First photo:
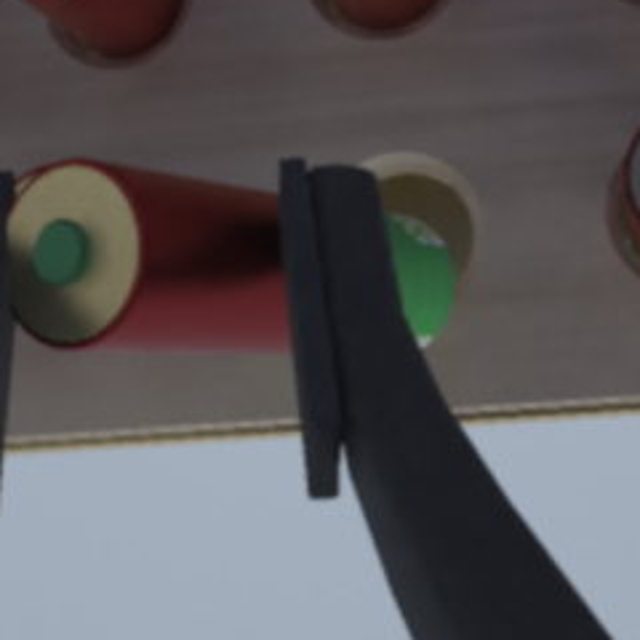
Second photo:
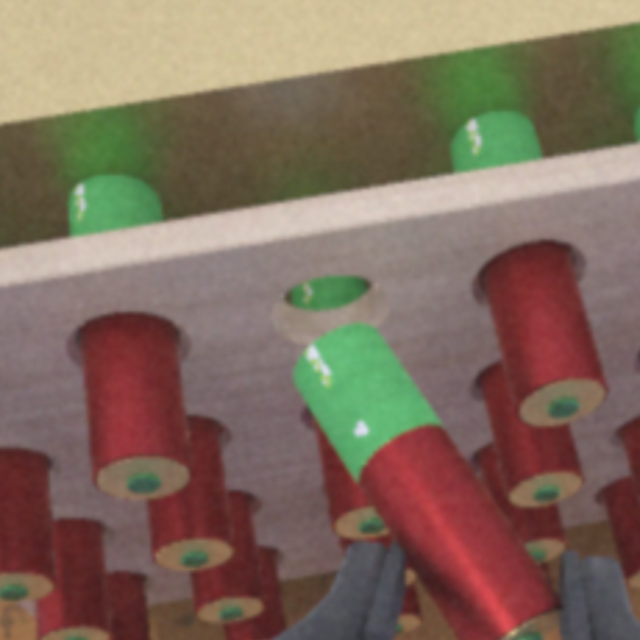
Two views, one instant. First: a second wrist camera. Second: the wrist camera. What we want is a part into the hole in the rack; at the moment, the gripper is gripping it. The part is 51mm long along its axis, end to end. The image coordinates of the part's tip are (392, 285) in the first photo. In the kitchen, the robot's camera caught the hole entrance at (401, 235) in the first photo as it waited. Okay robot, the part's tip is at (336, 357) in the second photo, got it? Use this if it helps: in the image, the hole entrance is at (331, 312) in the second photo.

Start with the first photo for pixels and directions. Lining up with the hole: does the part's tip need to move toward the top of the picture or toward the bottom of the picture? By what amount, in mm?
Up, 6.6 mm
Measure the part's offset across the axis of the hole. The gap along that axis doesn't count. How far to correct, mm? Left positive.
0.9 mm
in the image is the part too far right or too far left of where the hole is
too far right
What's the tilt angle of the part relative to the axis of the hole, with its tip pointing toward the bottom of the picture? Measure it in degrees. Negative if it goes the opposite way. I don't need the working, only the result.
-2
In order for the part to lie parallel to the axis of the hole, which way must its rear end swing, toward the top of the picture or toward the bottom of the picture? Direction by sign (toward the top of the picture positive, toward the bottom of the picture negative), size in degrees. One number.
2
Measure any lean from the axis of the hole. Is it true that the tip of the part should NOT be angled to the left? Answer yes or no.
no
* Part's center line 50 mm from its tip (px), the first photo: (68, 253)
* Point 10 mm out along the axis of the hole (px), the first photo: (386, 223)
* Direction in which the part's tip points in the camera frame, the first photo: [0.52, 0.13, 0.85]
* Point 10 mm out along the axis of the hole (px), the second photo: (341, 367)
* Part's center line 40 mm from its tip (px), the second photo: (482, 578)
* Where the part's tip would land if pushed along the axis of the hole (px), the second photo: (323, 287)
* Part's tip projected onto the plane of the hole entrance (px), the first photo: (409, 296)
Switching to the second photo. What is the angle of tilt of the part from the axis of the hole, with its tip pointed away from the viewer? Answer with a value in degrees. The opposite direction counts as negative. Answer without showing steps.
1
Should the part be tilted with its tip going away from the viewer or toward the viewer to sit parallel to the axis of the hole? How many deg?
Toward, 1°
